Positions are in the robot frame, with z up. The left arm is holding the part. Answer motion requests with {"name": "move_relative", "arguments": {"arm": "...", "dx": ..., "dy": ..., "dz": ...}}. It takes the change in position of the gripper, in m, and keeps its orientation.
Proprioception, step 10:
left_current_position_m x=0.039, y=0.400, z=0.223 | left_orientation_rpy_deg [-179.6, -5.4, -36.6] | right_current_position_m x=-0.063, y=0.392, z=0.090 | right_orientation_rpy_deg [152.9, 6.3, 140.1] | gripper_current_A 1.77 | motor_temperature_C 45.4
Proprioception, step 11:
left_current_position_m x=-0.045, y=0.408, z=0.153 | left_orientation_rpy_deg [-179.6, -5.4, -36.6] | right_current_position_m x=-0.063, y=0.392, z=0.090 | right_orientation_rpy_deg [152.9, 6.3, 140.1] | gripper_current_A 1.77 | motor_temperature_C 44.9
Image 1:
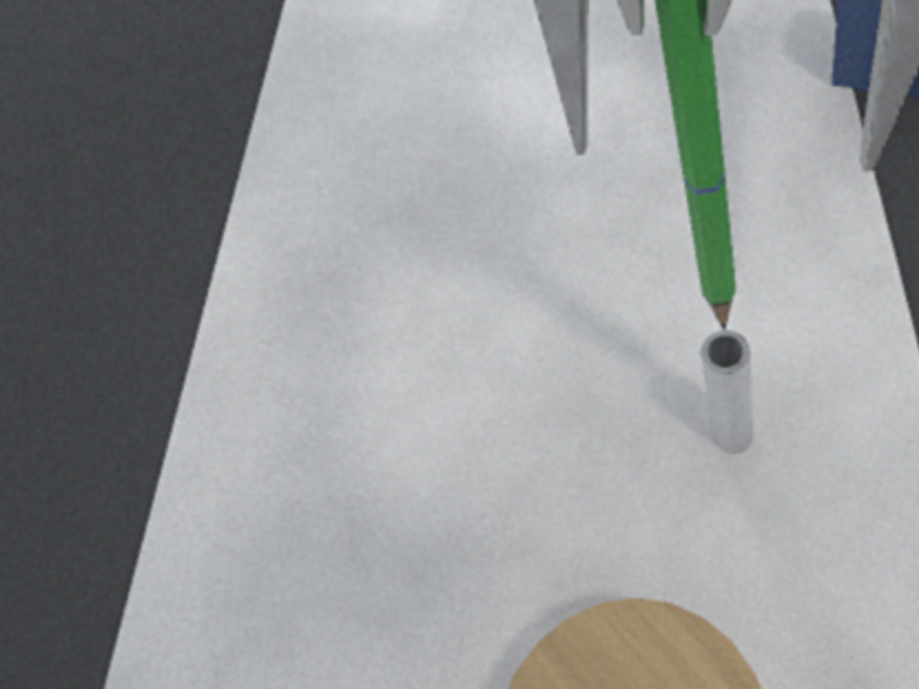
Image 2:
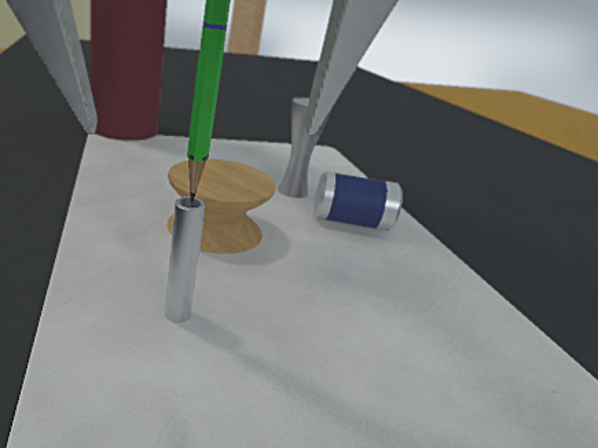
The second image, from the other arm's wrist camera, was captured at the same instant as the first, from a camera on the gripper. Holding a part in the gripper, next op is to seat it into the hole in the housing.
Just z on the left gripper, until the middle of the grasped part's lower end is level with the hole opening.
{"name": "move_relative", "arguments": {"arm": "left", "dx": 0.000, "dy": 0.000, "dz": -0.002}}
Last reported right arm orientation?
[152.9, 6.3, 140.1]
